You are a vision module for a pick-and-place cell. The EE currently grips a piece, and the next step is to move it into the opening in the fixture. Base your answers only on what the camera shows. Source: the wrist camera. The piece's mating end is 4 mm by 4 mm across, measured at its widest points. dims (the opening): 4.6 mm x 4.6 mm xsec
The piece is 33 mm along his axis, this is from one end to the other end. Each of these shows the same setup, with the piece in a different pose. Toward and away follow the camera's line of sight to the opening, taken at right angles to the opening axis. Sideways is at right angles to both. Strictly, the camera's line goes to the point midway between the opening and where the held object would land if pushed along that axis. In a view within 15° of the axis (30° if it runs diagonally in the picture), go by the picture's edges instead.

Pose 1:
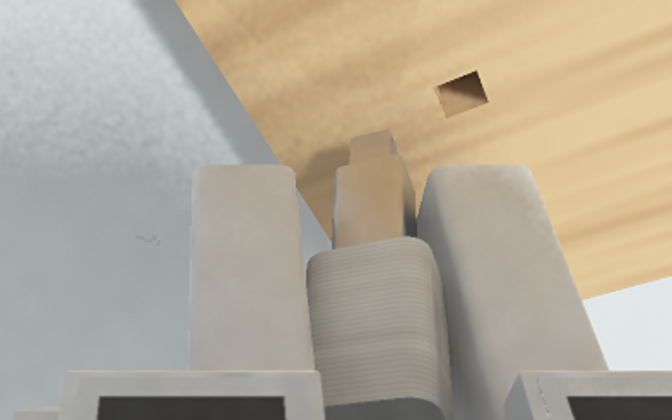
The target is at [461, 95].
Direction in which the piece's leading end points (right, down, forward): [0.13, -0.76, 0.63]

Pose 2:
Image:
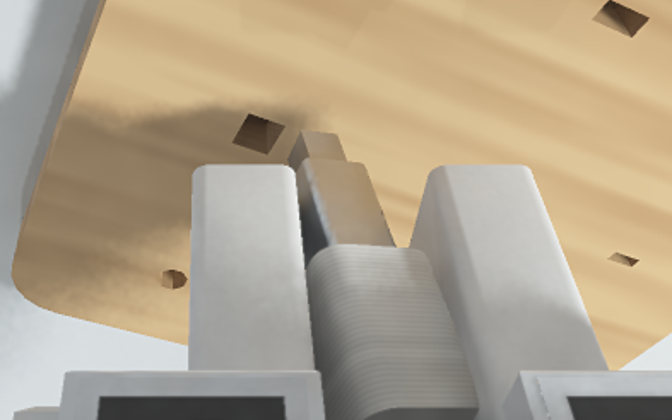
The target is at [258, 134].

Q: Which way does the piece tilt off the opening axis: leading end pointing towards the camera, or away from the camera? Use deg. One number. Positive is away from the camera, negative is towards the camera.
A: -4
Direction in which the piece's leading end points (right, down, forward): [-0.15, -0.78, 0.61]
